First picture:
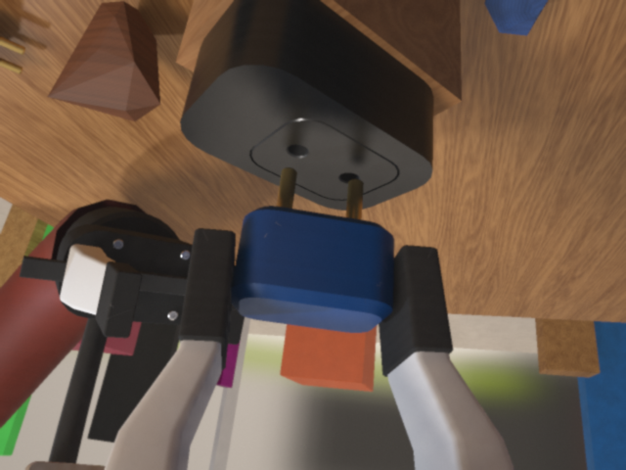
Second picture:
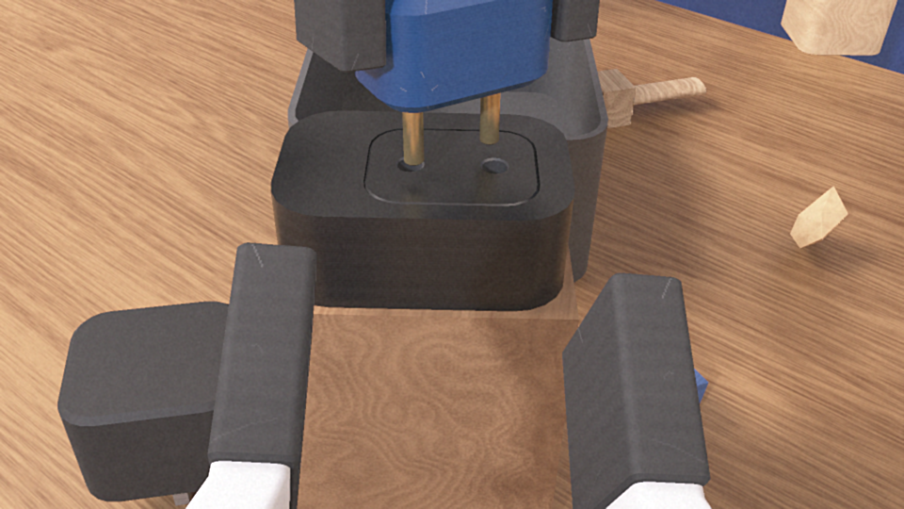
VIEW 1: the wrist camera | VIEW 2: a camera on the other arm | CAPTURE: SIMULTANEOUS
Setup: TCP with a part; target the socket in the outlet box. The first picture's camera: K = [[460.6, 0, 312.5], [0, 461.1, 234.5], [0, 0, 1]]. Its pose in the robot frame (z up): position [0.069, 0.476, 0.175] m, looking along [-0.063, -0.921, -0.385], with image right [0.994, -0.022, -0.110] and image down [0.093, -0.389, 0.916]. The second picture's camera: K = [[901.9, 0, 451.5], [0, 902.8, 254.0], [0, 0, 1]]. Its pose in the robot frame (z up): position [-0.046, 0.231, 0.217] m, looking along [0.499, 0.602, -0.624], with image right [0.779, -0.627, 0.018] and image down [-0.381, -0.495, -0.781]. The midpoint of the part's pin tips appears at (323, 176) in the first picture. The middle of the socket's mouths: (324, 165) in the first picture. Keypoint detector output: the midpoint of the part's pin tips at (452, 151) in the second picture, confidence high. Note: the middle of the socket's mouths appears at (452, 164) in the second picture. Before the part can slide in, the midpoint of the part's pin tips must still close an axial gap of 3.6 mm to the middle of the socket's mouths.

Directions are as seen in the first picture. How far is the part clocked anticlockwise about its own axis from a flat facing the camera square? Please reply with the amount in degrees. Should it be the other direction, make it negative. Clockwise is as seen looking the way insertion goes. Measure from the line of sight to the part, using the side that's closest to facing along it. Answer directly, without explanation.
-7
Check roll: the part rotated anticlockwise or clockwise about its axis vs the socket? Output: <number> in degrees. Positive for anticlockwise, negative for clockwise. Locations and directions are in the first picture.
30
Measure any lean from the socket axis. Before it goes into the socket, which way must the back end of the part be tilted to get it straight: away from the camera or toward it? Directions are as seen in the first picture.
The back end must be tilted 3° away from the camera.
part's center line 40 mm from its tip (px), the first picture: (308, 315)
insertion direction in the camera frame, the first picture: [0.11, -0.92, 0.38]
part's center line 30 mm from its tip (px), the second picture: (452, 21)
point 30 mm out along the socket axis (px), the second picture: (454, 40)
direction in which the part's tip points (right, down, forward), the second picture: [0.00, 0.81, 0.59]
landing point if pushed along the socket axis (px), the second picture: (452, 165)
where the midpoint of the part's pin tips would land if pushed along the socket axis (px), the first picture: (324, 165)
